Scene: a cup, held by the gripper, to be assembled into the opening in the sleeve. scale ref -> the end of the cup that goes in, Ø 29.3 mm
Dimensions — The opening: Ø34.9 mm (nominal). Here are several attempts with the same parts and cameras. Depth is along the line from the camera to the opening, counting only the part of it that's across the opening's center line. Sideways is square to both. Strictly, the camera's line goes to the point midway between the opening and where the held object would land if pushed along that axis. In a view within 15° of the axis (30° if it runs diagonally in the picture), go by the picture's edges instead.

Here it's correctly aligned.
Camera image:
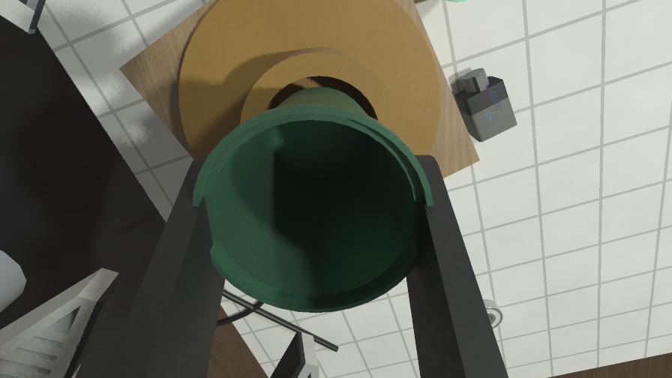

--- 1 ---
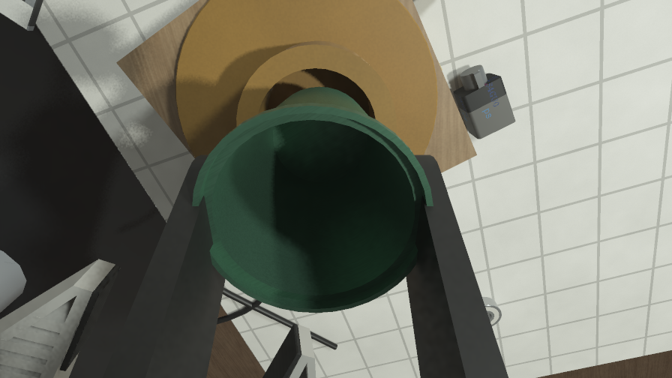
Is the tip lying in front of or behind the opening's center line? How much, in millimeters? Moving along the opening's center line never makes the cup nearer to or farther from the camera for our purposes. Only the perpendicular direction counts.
behind, 1.7 mm

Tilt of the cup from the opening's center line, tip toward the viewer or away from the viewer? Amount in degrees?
0°

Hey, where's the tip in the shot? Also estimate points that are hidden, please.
(320, 138)

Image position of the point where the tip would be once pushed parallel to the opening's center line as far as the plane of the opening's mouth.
(320, 137)

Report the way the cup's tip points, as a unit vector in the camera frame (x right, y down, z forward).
[0.00, -0.44, 0.90]

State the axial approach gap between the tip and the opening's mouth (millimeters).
1.3 mm

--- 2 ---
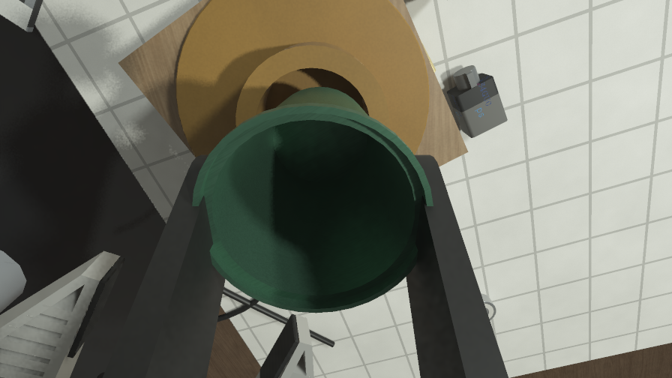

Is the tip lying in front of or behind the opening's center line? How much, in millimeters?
behind, 1.2 mm

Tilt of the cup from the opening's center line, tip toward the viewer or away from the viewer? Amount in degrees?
0°

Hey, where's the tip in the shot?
(320, 138)

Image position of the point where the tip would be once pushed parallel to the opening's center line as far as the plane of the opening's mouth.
(320, 133)

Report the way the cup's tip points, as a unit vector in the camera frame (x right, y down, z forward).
[0.00, -0.44, 0.90]

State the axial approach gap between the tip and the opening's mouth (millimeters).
5.6 mm

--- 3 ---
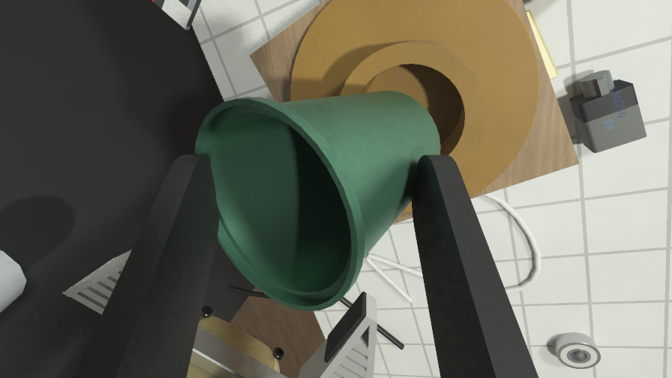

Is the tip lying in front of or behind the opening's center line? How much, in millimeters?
behind, 2.9 mm

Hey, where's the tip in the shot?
(388, 145)

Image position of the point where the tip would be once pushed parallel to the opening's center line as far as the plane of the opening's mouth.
(396, 127)

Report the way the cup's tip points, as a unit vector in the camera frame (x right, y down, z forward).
[0.60, -0.35, 0.72]

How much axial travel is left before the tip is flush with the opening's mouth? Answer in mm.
Unclear from nearly end-on: about 14 to 26 mm. A look from the side would settle it.

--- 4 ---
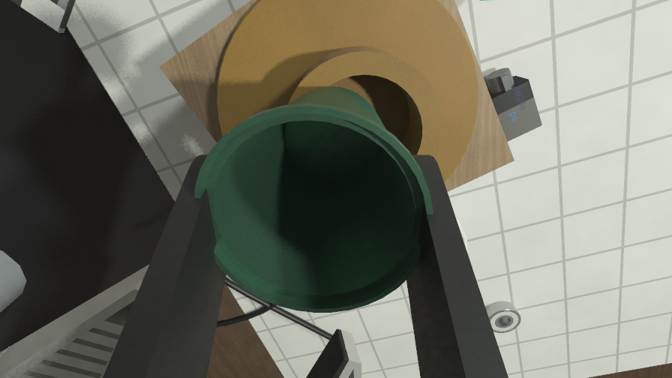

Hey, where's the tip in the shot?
(331, 138)

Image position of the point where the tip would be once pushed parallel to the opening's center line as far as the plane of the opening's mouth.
(331, 137)

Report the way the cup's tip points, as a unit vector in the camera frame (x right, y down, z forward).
[0.08, -0.44, 0.89]

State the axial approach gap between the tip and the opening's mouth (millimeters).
1.0 mm

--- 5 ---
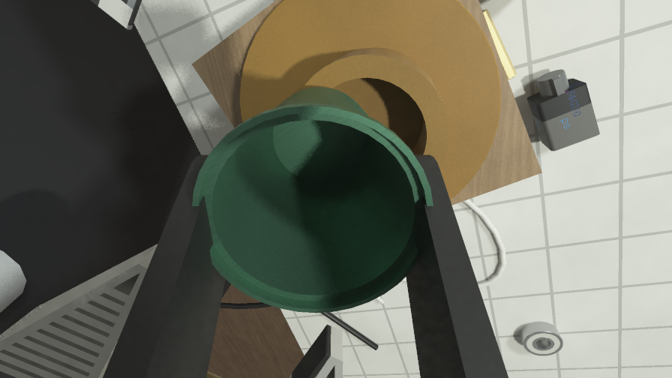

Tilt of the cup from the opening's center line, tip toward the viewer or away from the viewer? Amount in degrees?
away, 6°

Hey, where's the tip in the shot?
(320, 138)

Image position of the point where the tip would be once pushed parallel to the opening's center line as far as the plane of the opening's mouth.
(322, 134)

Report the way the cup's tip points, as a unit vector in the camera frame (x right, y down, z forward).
[0.00, -0.44, 0.90]

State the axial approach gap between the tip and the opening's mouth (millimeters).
3.4 mm

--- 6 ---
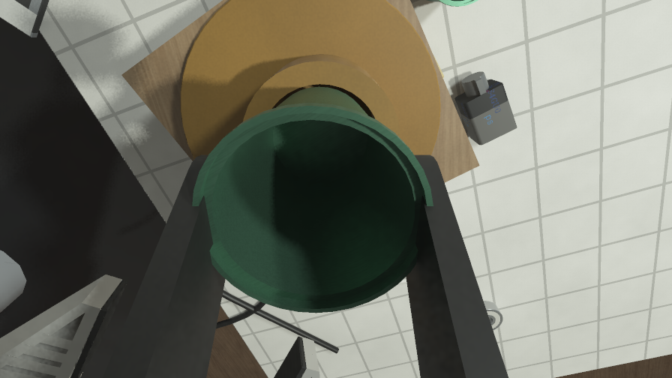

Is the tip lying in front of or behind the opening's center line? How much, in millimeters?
in front, 2.1 mm

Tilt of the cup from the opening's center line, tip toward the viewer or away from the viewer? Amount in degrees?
0°

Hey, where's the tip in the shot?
(320, 138)

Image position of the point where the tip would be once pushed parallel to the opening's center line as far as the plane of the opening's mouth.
(320, 138)

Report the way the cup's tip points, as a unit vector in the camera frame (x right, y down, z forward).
[0.00, -0.44, 0.90]

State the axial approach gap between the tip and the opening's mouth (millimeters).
0.2 mm

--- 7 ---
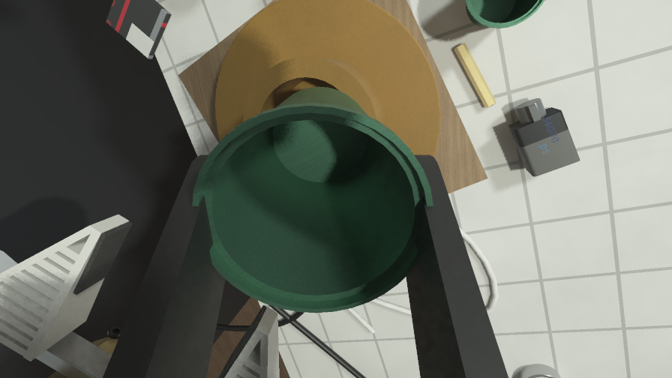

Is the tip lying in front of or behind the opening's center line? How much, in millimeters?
in front, 7.2 mm

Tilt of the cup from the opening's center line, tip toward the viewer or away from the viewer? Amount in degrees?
away, 10°

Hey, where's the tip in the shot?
(320, 138)

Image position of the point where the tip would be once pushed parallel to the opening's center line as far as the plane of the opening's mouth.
(330, 132)

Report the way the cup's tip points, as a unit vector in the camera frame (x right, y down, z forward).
[0.00, -0.44, 0.90]

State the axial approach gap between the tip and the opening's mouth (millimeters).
10.8 mm
